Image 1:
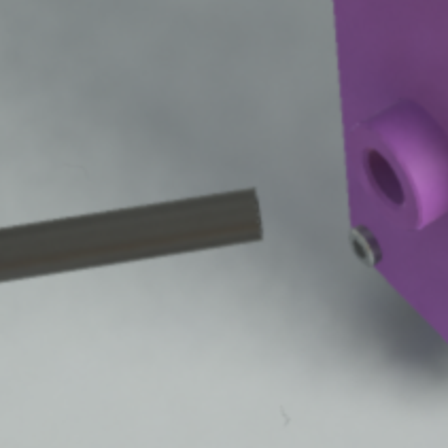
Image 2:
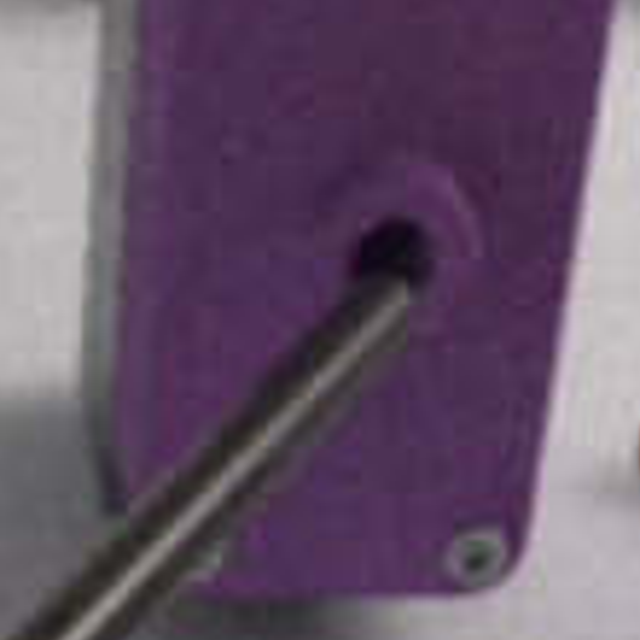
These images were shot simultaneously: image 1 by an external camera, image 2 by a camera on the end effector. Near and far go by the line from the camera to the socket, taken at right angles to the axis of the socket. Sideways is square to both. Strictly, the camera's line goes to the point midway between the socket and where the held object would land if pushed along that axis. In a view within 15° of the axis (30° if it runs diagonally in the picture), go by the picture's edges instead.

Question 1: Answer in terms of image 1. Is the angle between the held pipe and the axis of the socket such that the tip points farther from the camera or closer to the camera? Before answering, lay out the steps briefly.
If it were straight, the held pipe would be seen about 71° from end-on
It's seen about 94° from end-on
Its back end leans 94 - 71 = 23° farther from the camera, so its tip points closer to the camera
Final answer: Closer
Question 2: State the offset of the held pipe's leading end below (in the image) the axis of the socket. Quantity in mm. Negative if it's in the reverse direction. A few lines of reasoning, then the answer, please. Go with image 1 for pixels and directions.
Tip at (258, 214), socket at (383, 179)
Gap along the axis ≈ 15.7 mm
Pushed straight in, it lands at (364, 153)
Its miss has a component of 31.8 px up in the image
Scale that way ≈ 8.15 px/mm
Offset = 31.8 / 8.15 = 3.9 mm
Final answer: -3.9
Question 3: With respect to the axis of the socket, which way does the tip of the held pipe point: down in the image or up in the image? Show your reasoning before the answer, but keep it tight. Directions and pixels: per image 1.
Tip at (258, 214)
30 mm back along its center line: (10, 253)
If it were straight, that would be at (39, 340)
The difference has a component of 92.7 px up in the image
At about 8.6 px/mm, that's 92.7 / 8.6 = 10.8 mm
Its back end leans asin(10.8 / 30) = 21° that way, so its tip points down in the image
Final answer: Down
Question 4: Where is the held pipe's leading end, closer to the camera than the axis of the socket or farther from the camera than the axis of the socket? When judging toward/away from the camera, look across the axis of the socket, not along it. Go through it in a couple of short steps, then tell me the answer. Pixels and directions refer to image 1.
Image 1: tip at (258, 214), socket at (383, 179)
Image 2: tip at (380, 314), socket at (394, 262)
Let g be the gap along the axis, d the offset away from image 1's camera, and s the offset downward in image 1
s ≈ -3.9 mm
In image 1 it looks 15.0 mm out along the axis: 0.93 g + 0.38 d = 15.0
In image 2 it looks -2.7 mm across the axis (right is positive): -0.92 d + 0.39 s = -2.7
Solving: g = 15.6 mm, d = 1.3 mm
Final answer: Farther
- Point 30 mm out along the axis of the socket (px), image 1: (176, 300)
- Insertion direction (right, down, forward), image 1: [0.79, -0.41, 0.45]
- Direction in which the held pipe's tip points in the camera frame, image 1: [0.99, -0.15, 0.04]
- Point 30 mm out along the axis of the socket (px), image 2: (454, 401)
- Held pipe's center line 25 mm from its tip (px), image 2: (260, 440)
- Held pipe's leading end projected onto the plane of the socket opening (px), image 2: (353, 246)
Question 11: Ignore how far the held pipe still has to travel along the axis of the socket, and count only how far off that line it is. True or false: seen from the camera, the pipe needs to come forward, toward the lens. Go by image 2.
False
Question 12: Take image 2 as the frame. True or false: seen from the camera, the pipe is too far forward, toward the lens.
True
